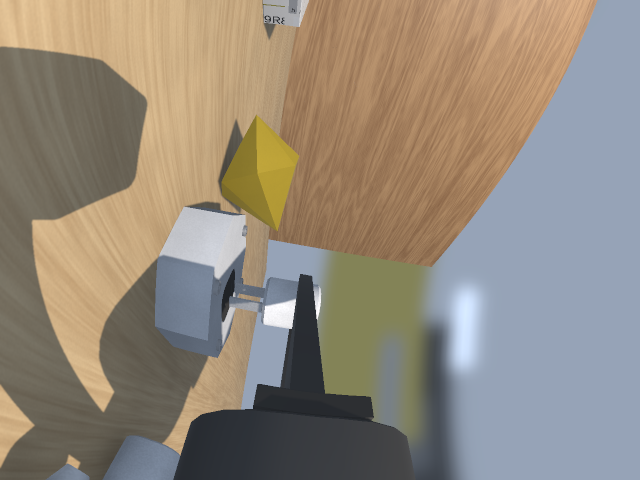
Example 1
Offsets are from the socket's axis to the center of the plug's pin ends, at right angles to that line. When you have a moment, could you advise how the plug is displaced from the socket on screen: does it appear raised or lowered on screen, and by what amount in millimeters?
Raised, 0.9 mm

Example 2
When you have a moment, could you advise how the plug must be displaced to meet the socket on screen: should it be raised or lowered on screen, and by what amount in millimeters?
Lowered, 0.9 mm
